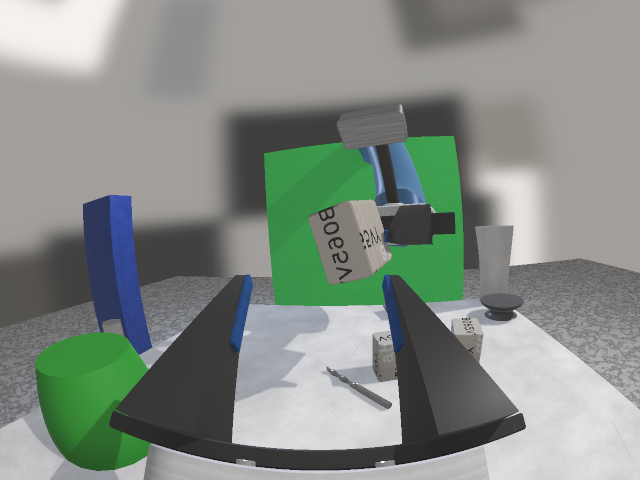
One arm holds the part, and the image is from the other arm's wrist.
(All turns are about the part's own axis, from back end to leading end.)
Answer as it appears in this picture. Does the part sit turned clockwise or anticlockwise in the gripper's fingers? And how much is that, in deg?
Anticlockwise, 14°
